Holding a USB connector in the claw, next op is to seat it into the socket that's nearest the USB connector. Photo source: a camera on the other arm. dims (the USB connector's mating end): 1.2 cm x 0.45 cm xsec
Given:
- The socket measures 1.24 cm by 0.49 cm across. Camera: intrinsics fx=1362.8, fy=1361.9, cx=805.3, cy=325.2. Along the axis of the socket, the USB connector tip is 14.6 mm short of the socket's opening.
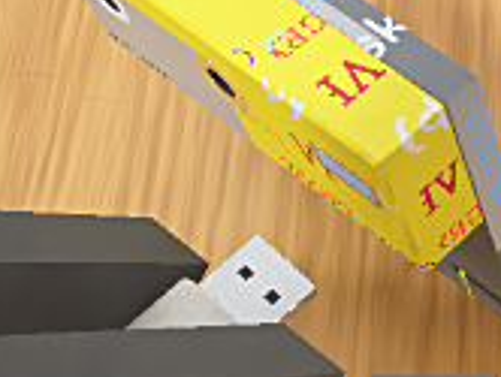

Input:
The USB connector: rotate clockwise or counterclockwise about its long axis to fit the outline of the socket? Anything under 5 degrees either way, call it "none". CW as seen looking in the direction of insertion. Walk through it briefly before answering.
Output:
Across its tip, its midline runs from (259, 237) to (317, 290)
Matched to the socket, that would run from (261, 243) to (315, 284)
So it's rolled about 21° clockwise
So: counterclockwise

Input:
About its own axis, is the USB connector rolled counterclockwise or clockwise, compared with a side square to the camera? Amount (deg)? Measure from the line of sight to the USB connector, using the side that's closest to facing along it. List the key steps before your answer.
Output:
Across its tip, its midline runs from (259, 237) to (317, 290)
Square to the camera, that would run from (259, 235) to (317, 292)
So it's rolled about 13° counterclockwise
So: counterclockwise, 13 degrees

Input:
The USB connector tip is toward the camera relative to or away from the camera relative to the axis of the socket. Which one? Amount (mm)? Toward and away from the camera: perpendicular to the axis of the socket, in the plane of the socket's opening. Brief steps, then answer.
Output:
Tip at (288, 263), socket at (345, 174)
Gap along the axis ≈ 14.6 mm
Pushed straight in, it lands at (358, 201)
Its miss has a component of 9.2 px away from the camera
Scale that way ≈ 1.55 px/mm
Offset = 9.2 / 1.55 = 5.9 mm
So: away, 5.9 mm

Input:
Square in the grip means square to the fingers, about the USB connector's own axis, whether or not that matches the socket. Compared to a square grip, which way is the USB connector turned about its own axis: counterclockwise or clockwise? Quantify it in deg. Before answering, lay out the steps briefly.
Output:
Across its tip, its midline runs from (259, 237) to (317, 290)
Square in the fingers, that would run from (261, 243) to (315, 284)
So it's rolled about 21° clockwise
So: clockwise, 21 degrees

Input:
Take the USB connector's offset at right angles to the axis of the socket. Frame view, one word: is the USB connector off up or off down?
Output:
down

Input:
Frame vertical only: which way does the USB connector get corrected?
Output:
Toward the top
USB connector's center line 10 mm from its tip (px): (238, 308)
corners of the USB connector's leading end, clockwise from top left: (258, 232), (317, 286), (317, 294), (259, 241)
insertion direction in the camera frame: [0.61, -0.69, 0.39]
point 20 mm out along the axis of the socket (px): (244, 262)
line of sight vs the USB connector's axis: 80 degrees
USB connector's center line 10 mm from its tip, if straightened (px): (238, 308)
